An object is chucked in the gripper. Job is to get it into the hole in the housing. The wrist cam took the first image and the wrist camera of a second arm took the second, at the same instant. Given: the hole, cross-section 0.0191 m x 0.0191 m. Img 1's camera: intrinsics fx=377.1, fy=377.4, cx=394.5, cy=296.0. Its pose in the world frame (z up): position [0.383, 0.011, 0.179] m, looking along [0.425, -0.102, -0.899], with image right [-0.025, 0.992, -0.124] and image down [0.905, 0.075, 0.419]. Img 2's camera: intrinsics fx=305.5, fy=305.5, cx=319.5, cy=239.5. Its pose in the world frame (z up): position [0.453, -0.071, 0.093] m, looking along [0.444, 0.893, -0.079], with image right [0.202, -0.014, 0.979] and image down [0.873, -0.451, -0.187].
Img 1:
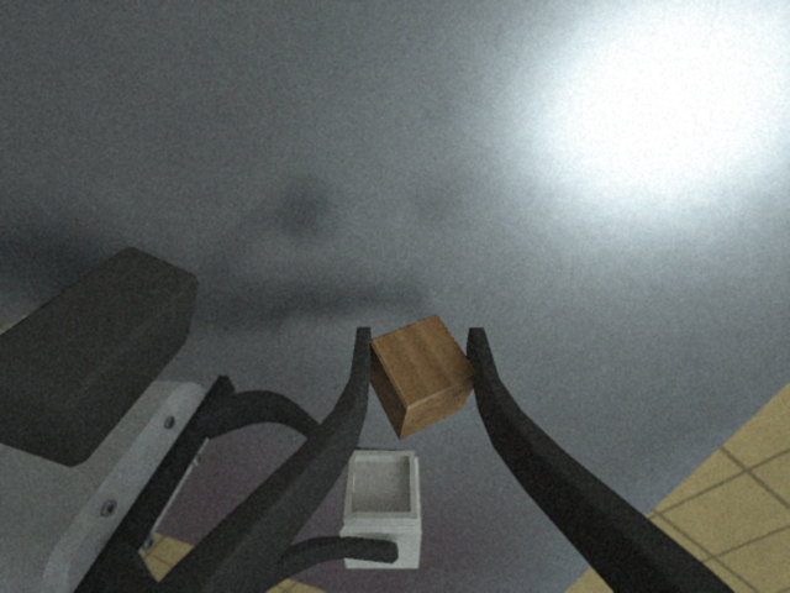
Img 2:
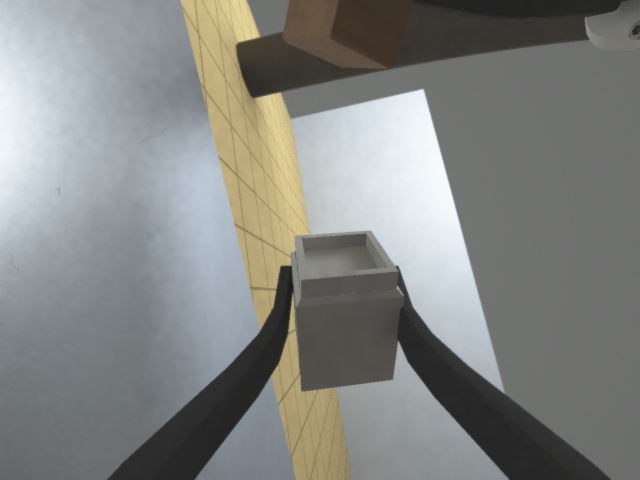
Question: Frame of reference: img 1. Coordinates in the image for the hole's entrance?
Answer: (381,481)

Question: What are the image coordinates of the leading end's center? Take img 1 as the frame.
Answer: (413,394)

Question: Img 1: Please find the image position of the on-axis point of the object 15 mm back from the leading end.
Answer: (420,367)

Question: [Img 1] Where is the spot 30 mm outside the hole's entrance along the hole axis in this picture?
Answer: (379,427)

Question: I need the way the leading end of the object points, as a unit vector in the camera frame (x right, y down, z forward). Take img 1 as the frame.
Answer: [-0.07, 0.62, 0.78]

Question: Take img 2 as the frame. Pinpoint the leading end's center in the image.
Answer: (336,55)

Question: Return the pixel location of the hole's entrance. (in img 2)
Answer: (340,251)

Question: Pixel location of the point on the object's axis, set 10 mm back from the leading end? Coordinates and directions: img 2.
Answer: (349,3)

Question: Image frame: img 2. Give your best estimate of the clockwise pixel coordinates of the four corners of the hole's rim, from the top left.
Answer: (301,238), (366,233), (388,267), (308,274)

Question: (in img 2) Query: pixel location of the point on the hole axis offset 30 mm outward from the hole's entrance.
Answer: (343,131)

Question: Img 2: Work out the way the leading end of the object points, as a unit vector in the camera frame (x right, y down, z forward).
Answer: [-0.25, 0.91, 0.34]

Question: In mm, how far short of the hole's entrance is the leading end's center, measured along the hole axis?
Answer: 45 mm

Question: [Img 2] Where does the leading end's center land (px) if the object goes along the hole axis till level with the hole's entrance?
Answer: (335,236)

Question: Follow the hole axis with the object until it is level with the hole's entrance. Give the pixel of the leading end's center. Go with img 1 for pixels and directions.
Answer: (409,482)

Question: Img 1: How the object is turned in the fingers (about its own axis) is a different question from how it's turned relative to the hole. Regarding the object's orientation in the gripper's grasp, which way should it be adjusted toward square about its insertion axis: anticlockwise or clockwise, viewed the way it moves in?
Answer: Clockwise

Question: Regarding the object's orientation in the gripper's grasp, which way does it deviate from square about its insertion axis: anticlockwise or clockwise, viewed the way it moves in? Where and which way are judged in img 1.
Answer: Anticlockwise

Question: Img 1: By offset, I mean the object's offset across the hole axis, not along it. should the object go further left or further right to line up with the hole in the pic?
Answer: further left

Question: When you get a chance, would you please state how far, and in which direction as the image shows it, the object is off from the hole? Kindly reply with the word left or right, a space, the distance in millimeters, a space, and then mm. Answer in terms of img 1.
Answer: right 9 mm

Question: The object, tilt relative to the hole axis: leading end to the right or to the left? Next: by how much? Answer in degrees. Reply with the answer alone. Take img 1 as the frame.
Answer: 4 deg left

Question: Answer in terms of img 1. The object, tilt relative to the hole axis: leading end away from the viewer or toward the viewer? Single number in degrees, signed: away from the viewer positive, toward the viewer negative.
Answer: 16

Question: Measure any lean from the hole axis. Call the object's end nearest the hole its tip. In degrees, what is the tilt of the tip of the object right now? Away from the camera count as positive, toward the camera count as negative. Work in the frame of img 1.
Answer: +16°

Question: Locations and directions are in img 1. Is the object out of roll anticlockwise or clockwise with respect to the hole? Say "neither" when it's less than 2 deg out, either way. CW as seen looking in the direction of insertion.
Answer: Anticlockwise

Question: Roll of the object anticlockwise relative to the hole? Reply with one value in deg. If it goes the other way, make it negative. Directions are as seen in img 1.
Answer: 28
